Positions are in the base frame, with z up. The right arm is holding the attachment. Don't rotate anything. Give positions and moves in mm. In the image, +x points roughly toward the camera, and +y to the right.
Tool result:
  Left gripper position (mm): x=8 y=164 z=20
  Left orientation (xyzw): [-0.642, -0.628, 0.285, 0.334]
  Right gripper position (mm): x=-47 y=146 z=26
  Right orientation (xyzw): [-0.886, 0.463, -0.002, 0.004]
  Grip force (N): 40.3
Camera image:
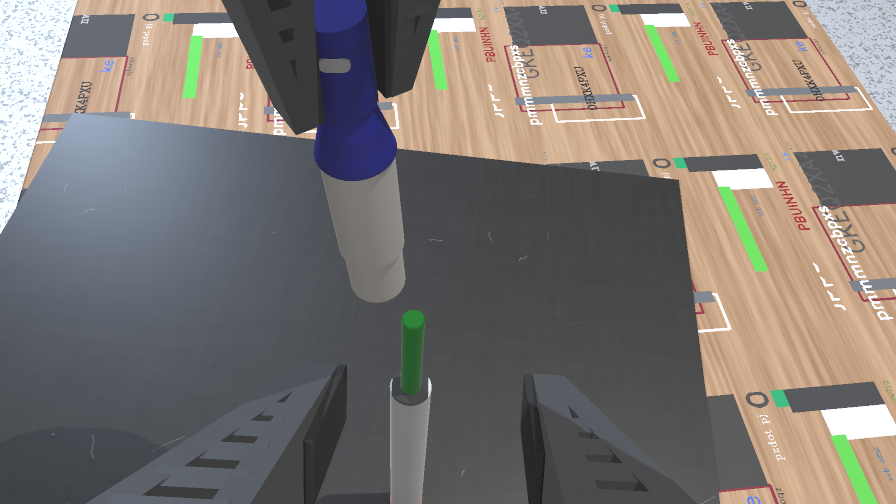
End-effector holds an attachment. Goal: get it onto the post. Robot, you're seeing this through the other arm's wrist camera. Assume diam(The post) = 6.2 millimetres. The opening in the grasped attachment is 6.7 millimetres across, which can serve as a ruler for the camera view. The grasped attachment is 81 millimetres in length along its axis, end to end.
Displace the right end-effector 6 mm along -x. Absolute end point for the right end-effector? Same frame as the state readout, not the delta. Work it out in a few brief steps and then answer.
Now at x=-47 y=146 z=26
Move by x=-6 y=0 z=0
x: -47 - 6 = -53
y: 146 + 0 = 146
z: 26 + 0 = 26
Answer: x=-53 y=146 z=26

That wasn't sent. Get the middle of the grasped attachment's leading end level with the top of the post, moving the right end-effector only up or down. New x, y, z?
x=-47 y=146 z=11

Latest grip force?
40.3 N
